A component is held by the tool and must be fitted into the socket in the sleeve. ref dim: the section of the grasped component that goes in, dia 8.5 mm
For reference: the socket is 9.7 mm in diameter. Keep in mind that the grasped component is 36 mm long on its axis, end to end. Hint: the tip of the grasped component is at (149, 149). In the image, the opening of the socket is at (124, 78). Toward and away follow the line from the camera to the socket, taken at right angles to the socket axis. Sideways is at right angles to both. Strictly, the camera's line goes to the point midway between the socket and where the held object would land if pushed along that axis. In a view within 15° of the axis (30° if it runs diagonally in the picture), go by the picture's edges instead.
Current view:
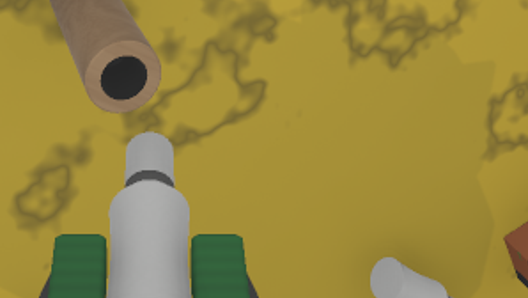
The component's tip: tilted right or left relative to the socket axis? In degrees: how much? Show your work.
Tip at (149, 149)
30 mm back along its center line: (148, 293)
If it were straight, that would be at (205, 263)
The difference has a component of 65.0 px left
At about 7.01 px/mm, that's 65.0 / 7.01 = 9.3 mm
Its rear end leans asin(9.3 / 30) = 18° that way, so its tip points right
Answer: right, 18°
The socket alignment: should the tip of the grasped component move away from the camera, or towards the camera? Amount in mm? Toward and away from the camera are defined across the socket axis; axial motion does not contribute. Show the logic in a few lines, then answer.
Tip at (149, 149), socket at (124, 78)
Gap along the axis ≈ 17.1 mm
Pushed straight in, it lands at (126, 103)
Its miss has a component of 23.7 px away from the camera
Scale that way ≈ 4.34 px/mm
Offset = 23.7 / 4.34 = 5.5 mm
Answer: towards, 5.5 mm
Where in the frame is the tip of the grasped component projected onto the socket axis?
(147, 122)
